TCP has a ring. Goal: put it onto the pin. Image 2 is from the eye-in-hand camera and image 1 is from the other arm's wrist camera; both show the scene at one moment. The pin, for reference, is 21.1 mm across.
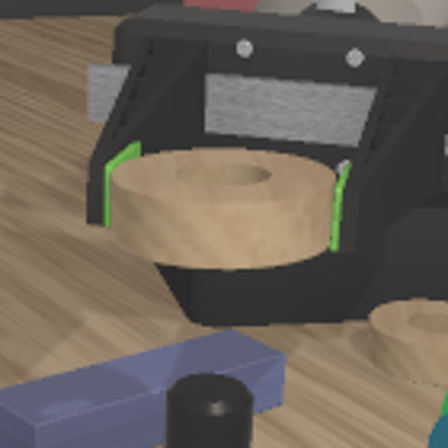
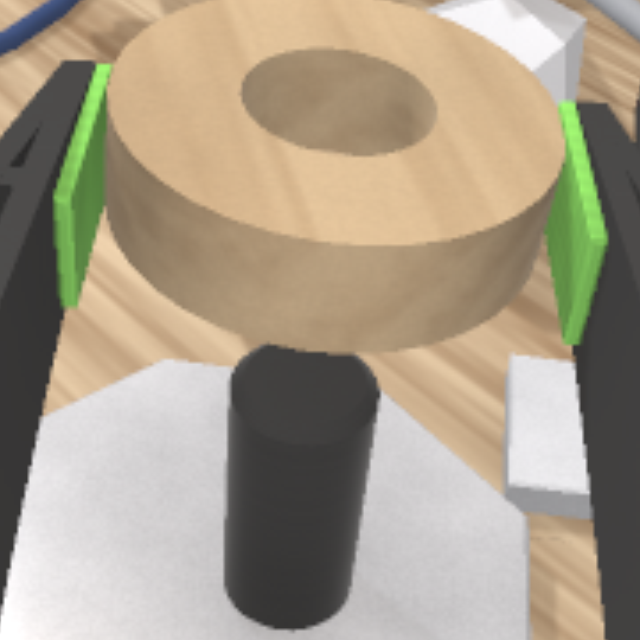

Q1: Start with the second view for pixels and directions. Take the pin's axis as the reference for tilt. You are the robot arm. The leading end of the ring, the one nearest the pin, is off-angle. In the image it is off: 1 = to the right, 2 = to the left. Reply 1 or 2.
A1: 2

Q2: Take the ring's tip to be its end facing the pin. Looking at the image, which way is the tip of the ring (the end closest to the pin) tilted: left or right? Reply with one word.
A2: left

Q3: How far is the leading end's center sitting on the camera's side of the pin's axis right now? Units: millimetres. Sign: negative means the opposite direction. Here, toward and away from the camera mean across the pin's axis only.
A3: +7

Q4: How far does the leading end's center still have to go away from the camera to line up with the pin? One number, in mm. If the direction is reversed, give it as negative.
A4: +7
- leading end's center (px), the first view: [223, 235]
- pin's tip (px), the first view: [210, 387]
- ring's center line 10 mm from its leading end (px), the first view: [223, 193]
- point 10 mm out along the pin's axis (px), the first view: [212, 348]
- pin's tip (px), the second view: [305, 379]
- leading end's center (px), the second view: [324, 203]
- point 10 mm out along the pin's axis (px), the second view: [310, 326]
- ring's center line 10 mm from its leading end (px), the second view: [334, 132]
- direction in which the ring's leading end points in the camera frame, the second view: [-0.13, 0.78, 0.61]
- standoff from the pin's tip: 35 mm
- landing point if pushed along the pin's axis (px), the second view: [304, 413]
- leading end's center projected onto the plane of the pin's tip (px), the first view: [216, 376]
